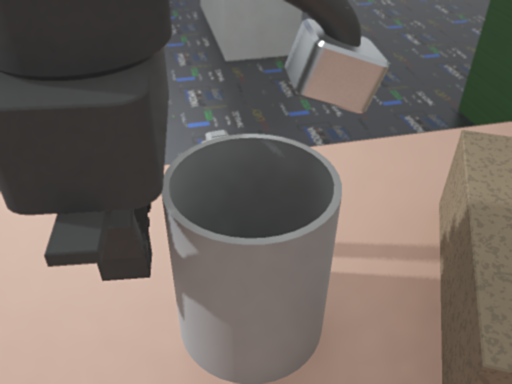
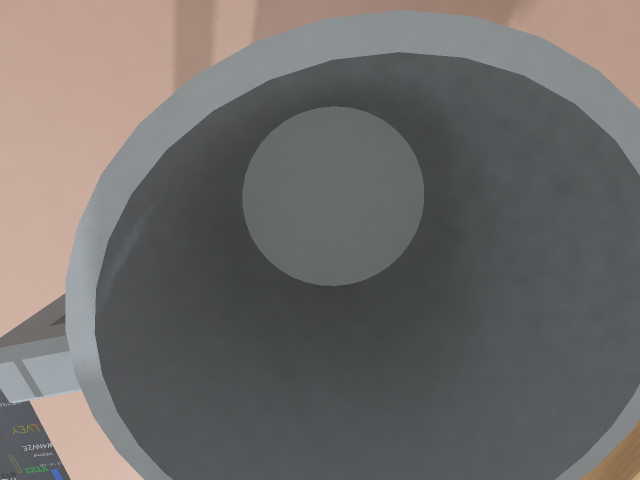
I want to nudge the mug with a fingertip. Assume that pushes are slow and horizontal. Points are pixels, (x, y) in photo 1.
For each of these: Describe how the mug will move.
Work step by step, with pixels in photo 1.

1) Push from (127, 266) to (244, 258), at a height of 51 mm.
Center of mass: (247, 259)
Looking along the push, its line passes 6 mm right of the center of mass.
Pushing on the right turns it counterclockwise.
Answer: It slides, and turns counterclockwise by about 10° (seen from above).
